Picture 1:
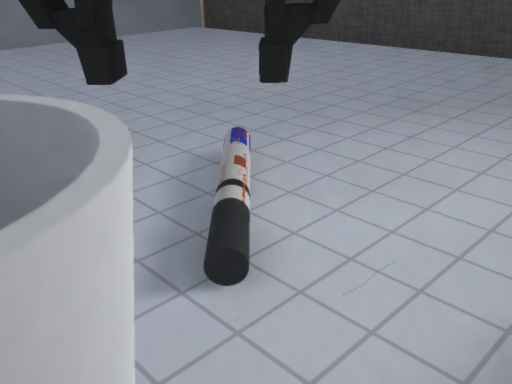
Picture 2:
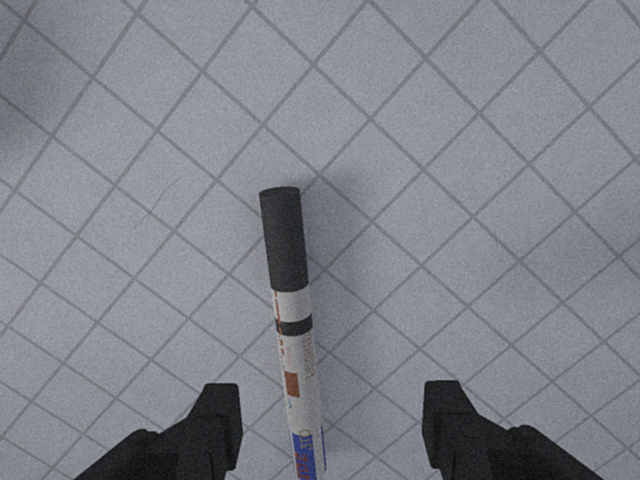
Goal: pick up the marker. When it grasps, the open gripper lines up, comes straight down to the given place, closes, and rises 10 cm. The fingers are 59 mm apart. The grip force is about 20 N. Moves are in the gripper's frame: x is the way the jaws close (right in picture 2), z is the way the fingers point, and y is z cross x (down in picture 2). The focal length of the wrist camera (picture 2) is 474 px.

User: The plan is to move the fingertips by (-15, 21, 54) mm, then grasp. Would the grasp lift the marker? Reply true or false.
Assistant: true
